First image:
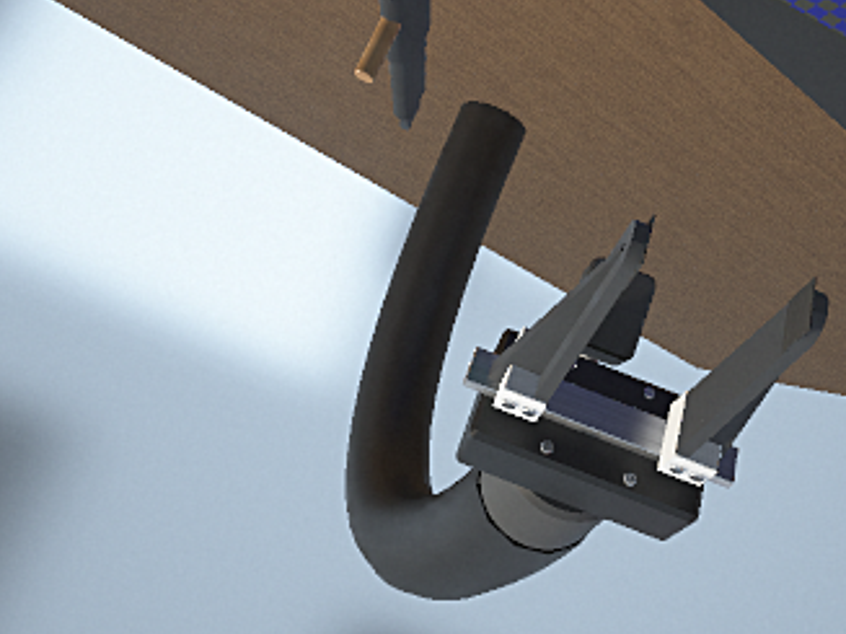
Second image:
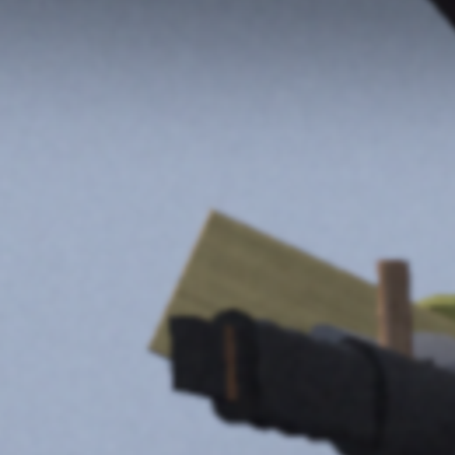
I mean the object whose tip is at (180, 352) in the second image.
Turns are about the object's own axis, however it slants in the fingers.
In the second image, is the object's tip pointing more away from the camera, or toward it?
toward
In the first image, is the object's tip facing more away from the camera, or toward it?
away
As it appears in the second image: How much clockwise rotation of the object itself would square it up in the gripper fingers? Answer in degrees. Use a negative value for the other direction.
+27
